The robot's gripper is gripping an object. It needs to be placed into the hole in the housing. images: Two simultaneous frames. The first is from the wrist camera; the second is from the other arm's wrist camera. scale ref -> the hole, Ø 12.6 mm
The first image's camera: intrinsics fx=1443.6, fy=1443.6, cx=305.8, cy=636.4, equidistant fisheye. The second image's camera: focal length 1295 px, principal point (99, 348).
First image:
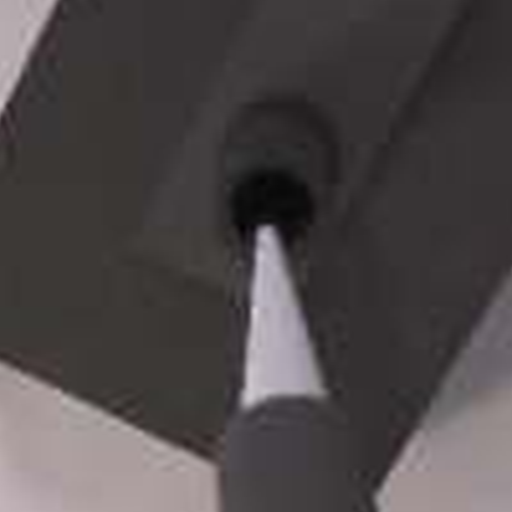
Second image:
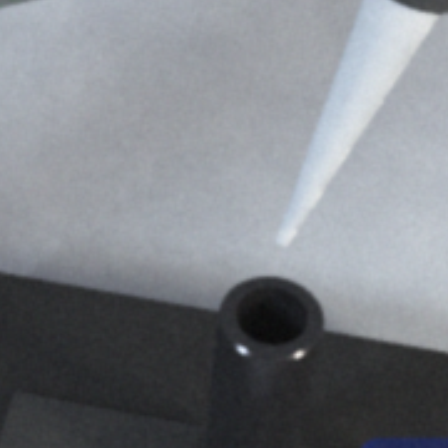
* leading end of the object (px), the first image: (267, 233)
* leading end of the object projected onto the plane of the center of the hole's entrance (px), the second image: (269, 317)
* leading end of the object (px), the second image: (282, 241)
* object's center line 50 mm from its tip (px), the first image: (291, 460)
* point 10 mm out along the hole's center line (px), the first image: (270, 223)
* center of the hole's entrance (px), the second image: (271, 316)
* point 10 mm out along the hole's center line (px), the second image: (278, 280)

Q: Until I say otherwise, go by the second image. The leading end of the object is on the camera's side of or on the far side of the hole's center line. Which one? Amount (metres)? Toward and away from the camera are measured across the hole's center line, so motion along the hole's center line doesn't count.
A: 0.000 m

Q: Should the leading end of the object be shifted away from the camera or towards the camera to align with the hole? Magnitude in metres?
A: 0.000 m
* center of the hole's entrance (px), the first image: (272, 210)

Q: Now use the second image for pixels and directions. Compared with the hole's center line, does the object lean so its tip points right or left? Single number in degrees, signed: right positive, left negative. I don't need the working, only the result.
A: -13

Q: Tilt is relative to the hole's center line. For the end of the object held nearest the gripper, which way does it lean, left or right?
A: right
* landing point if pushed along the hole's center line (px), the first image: (270, 206)
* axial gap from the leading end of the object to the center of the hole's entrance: 0.021 m
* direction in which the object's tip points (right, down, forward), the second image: [-0.26, 0.67, 0.70]

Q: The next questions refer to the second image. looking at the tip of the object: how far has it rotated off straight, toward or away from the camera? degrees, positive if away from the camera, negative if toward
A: -12°
